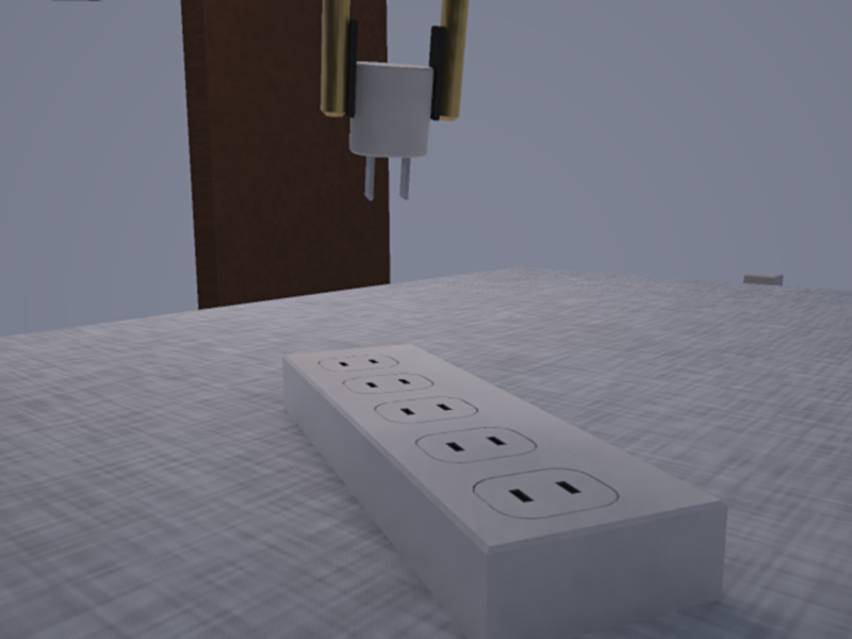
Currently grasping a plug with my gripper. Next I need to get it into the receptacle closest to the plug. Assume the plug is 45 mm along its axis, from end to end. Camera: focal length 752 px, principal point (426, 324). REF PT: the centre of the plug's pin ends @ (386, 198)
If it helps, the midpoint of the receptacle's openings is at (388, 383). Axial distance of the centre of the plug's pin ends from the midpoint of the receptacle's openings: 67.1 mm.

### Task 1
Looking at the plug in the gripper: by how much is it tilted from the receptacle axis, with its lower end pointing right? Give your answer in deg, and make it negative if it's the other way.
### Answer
-4

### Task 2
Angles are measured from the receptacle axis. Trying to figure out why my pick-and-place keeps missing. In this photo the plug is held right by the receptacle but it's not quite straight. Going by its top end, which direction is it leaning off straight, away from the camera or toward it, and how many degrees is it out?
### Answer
Toward the camera, 12°

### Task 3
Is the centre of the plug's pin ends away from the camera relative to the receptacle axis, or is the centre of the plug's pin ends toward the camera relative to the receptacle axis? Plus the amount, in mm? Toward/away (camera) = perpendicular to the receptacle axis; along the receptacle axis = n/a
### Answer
1 mm away

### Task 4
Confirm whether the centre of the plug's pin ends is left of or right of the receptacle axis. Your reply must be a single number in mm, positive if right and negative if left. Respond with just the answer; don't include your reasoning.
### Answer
0

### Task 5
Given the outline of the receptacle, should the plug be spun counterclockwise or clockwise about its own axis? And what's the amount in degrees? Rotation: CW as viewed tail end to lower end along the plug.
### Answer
5 deg counterclockwise

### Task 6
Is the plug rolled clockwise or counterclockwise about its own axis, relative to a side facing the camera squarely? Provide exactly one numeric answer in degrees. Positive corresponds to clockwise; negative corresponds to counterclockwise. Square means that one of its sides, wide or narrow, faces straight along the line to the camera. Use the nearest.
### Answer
-14
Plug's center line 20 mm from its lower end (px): (389, 140)
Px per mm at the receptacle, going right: 2.7
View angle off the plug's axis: 78 deg
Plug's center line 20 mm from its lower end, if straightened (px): (385, 140)
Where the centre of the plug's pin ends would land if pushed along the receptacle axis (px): (388, 382)
